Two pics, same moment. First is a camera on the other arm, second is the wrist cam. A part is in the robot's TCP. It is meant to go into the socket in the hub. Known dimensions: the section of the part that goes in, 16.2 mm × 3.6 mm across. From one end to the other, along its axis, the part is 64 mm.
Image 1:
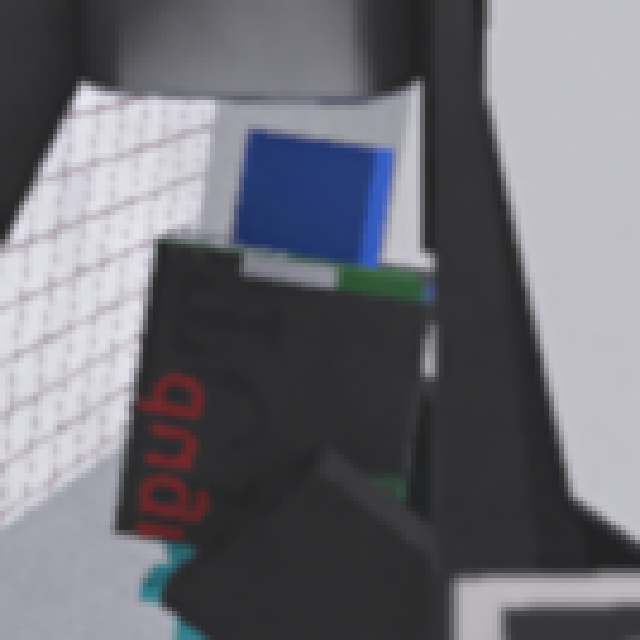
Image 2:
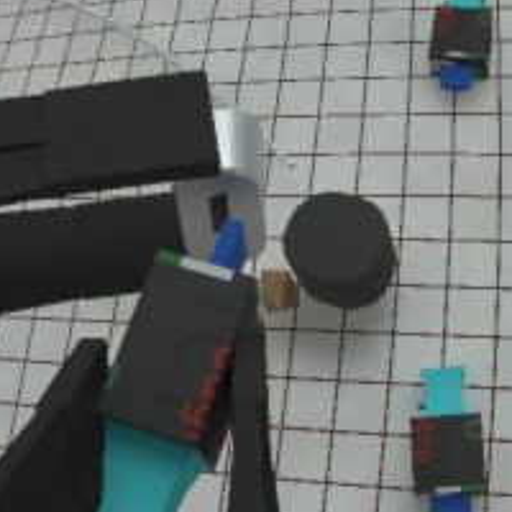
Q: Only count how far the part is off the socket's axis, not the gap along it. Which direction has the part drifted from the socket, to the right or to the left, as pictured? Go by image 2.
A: It has drifted to the right.
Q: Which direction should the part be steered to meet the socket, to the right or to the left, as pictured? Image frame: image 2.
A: It should be steered to the left.
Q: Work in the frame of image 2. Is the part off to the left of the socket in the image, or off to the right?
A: It's off to the right.
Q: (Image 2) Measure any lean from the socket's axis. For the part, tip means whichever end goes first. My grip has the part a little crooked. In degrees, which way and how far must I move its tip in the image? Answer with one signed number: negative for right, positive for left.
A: 20°
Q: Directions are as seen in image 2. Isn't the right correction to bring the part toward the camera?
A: No
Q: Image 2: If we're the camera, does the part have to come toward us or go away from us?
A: away from us
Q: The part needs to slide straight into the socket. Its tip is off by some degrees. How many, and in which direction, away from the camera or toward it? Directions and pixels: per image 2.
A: 9 degrees, toward the camera.
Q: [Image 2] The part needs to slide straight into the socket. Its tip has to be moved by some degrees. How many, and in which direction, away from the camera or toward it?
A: 9 degrees, away from the camera.
